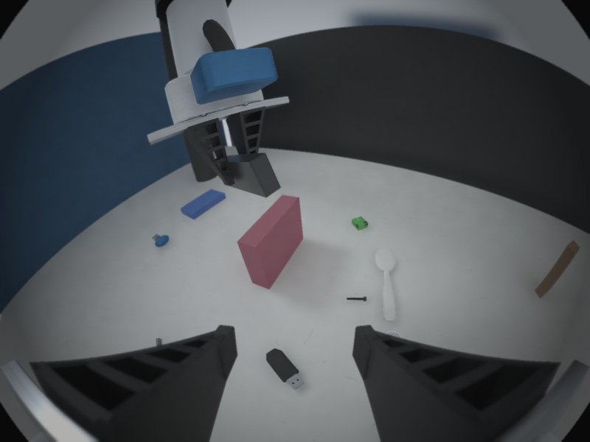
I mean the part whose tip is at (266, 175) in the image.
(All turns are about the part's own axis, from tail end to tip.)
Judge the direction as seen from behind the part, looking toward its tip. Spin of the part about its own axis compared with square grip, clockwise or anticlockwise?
clockwise
